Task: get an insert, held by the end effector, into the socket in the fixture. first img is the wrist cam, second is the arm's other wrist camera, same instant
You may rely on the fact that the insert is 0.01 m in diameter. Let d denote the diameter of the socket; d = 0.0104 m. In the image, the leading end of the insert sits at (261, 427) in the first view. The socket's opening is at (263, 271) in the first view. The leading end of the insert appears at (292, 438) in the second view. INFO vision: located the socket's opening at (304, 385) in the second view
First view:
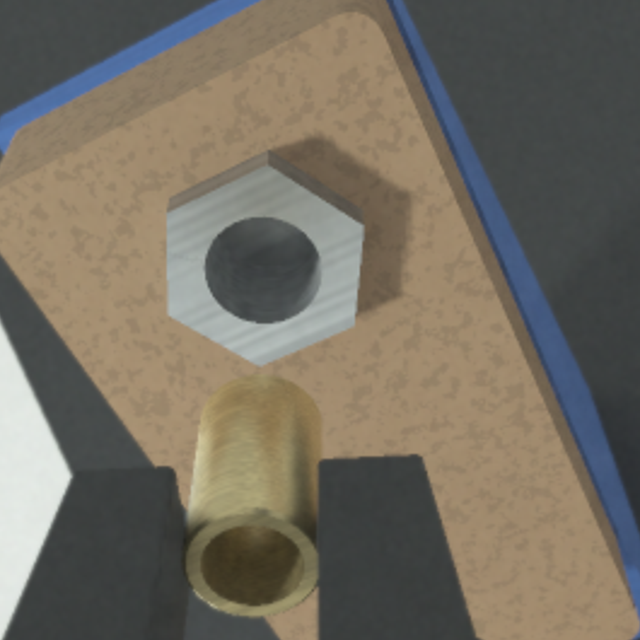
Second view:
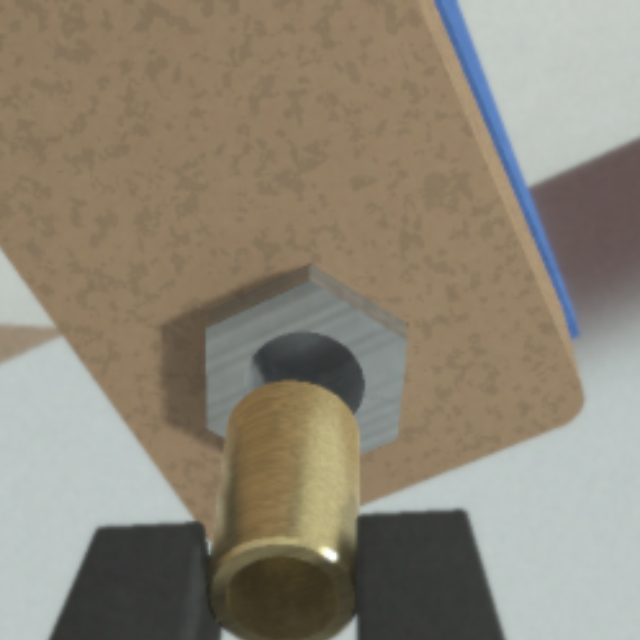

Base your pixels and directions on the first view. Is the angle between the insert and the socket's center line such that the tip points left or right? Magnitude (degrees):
0 deg
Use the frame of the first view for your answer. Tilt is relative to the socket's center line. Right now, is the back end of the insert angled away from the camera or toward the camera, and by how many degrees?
Toward the camera, 2 degrees
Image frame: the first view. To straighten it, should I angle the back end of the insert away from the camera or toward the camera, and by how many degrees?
Away from the camera, 2 degrees
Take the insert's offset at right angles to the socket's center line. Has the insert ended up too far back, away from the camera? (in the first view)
Yes
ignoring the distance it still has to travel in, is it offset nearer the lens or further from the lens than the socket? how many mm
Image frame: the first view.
further from the lens, 5.3 mm
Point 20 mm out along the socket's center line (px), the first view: (254, 398)
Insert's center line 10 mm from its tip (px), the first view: (256, 501)
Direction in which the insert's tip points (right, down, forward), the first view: [0.00, -0.64, 0.77]
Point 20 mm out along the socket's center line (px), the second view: (296, 526)
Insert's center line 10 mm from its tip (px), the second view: (287, 523)
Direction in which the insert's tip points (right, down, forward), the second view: [0.00, -0.69, 0.72]
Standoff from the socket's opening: 16.3 mm
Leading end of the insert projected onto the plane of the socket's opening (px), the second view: (300, 330)
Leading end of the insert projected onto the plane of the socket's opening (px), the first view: (267, 324)
